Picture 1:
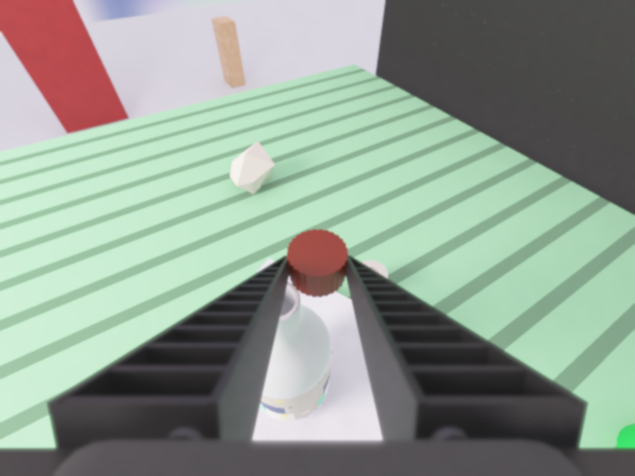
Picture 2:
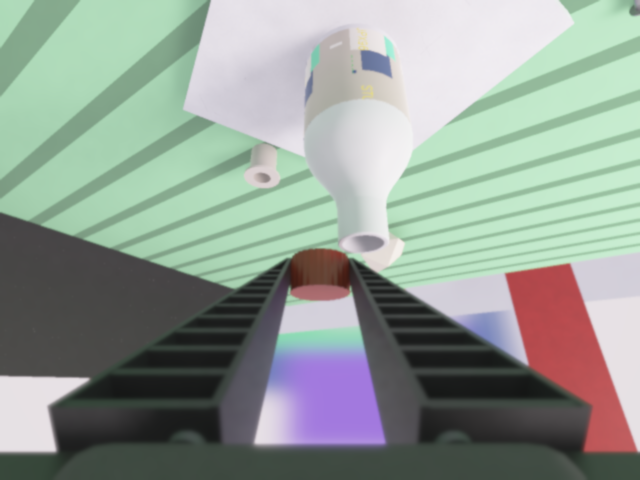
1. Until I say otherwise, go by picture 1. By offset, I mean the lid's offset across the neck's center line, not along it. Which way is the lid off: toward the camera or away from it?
Away from the camera, 11.7 mm.

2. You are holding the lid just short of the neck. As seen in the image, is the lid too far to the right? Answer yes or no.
Yes

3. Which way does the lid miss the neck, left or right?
right

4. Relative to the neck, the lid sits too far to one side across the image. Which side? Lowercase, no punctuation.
right
